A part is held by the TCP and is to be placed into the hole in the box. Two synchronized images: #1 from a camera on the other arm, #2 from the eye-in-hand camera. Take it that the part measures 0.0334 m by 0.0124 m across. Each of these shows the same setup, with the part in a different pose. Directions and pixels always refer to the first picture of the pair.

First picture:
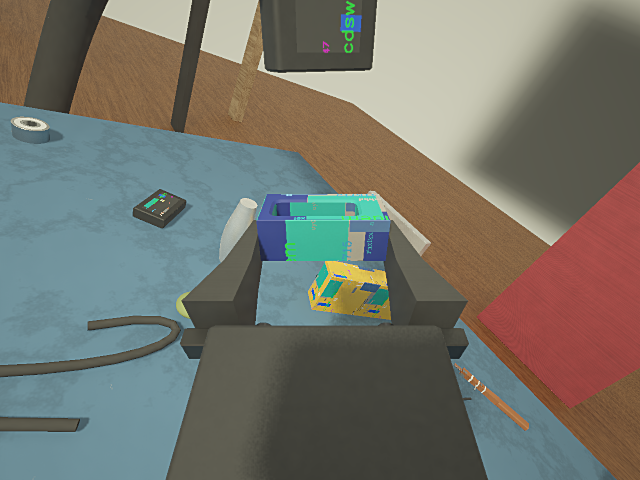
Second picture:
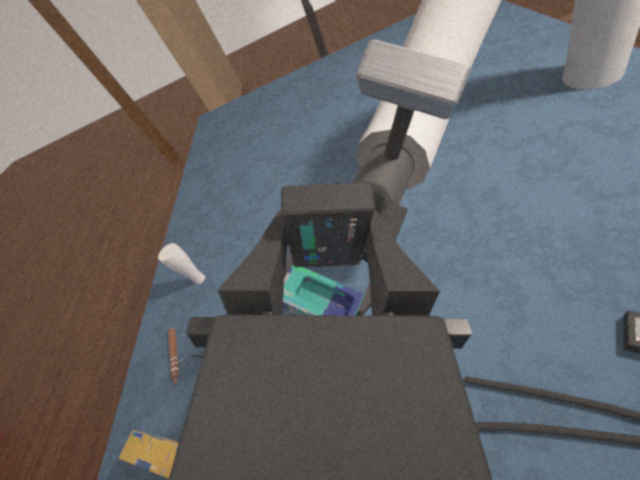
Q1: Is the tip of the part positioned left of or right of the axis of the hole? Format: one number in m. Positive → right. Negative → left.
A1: +0.0017
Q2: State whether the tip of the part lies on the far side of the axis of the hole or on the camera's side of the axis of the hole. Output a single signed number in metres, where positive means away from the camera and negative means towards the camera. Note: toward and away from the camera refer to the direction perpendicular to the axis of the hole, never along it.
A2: -0.0056
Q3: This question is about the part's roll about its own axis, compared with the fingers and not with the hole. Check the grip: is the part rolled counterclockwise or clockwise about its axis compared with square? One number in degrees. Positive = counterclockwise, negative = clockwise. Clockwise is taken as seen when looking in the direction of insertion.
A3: +3
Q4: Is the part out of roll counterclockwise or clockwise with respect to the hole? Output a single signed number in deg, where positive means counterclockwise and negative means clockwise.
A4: +27
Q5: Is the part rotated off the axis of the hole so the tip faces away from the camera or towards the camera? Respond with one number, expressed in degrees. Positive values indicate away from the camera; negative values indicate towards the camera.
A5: 0
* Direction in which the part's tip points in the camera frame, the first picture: [0.00, 0.86, 0.51]

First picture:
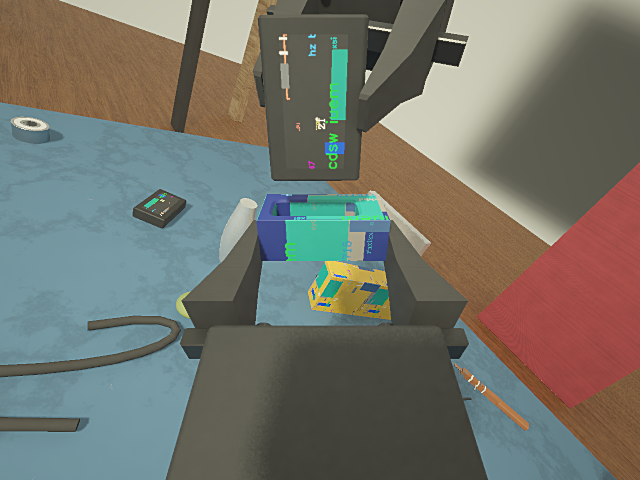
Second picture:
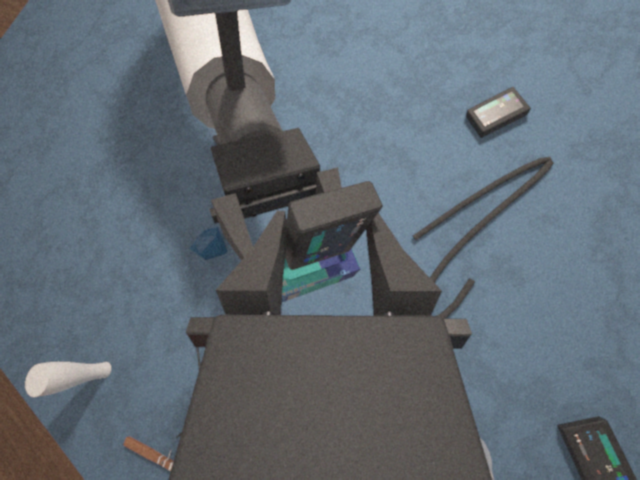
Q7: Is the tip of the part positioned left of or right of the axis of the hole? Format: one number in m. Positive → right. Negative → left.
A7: 0.0000
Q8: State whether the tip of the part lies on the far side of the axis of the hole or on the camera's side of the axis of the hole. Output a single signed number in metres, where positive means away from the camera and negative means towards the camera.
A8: +0.0002
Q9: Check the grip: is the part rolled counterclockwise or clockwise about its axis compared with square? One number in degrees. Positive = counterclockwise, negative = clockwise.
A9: +21
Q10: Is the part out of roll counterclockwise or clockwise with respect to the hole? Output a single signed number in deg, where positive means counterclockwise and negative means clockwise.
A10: 0
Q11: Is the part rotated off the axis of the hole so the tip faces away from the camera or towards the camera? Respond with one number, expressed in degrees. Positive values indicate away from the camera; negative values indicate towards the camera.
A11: 0
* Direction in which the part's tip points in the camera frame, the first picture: [0.00, 0.86, 0.51]

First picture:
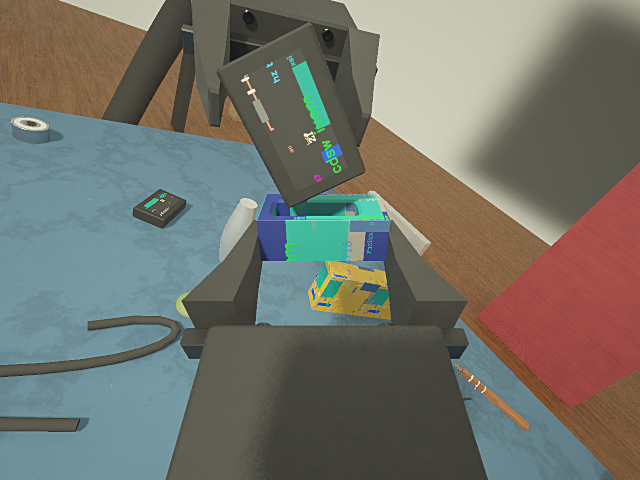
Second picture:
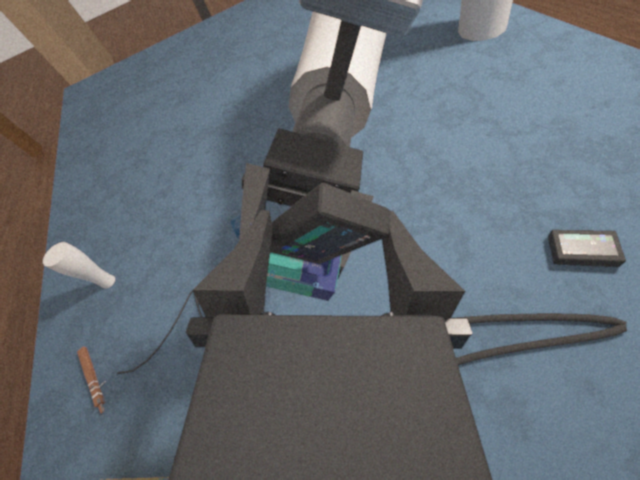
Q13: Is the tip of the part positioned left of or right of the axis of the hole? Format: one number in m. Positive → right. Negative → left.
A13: +0.0038
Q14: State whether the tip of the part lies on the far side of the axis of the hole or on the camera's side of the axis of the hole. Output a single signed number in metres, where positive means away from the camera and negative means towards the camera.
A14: -0.0005
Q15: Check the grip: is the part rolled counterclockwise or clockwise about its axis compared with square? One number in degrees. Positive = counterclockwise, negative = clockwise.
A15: -4
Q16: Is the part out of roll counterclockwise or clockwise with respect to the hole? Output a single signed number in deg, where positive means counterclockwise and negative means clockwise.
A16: +9
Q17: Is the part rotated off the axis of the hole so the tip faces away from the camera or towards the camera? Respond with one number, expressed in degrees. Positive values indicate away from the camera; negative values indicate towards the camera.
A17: 0
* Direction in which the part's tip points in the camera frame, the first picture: [0.40, 0.79, 0.46]

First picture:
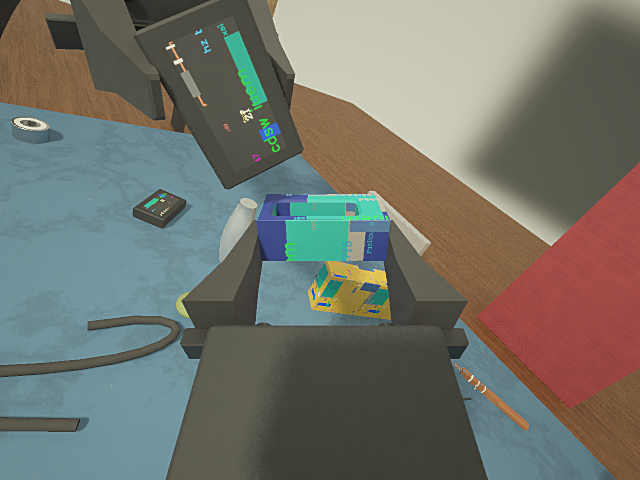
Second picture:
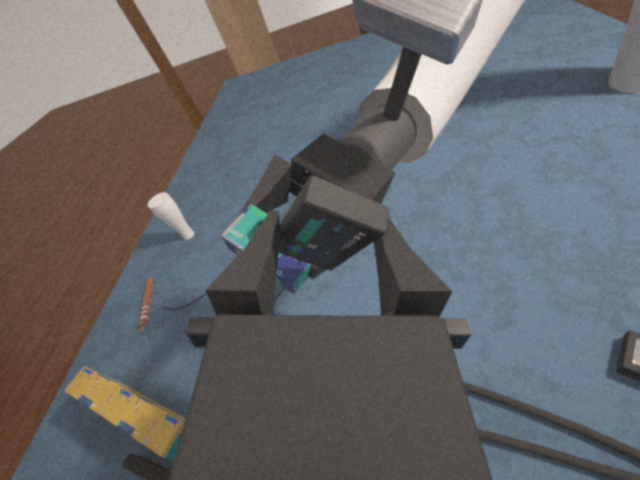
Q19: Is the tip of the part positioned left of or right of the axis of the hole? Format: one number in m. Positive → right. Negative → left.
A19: -0.0202
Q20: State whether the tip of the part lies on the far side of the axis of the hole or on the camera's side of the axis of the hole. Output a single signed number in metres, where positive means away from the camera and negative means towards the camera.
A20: +0.0025
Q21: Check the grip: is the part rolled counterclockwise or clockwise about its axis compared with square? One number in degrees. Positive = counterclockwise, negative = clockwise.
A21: -12
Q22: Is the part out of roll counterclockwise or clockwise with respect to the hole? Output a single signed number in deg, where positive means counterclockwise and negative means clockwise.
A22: +23
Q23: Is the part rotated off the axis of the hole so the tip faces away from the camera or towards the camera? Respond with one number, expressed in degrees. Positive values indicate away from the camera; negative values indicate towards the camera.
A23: +7
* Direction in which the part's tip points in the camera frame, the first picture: [0.31, 0.73, 0.61]

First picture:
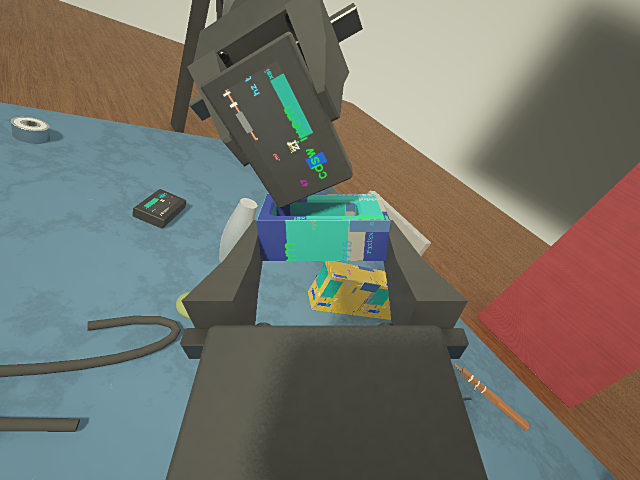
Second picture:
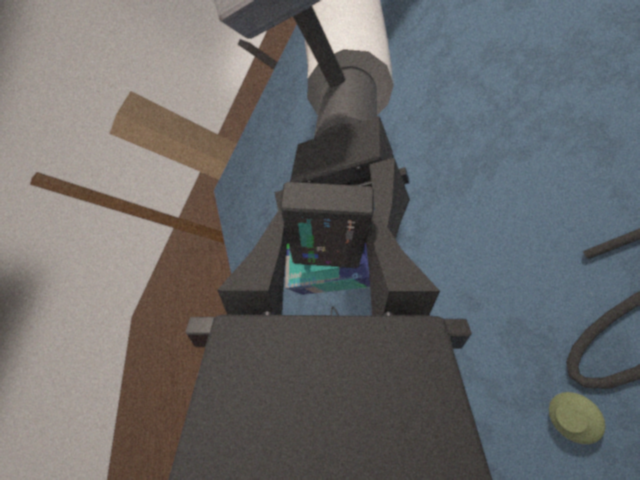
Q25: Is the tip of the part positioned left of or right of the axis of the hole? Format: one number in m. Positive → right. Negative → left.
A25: 0.0000
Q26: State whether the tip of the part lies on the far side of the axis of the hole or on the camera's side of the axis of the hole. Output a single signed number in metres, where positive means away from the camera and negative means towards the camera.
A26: +0.0028
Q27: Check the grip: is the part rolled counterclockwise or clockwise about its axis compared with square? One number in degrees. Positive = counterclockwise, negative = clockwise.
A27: -4
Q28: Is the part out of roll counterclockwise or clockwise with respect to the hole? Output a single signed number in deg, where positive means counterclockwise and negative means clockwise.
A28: -4
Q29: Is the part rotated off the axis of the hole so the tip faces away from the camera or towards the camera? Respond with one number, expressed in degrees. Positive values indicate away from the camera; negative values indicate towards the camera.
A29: +4
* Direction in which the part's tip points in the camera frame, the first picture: [0.44, 0.73, 0.52]
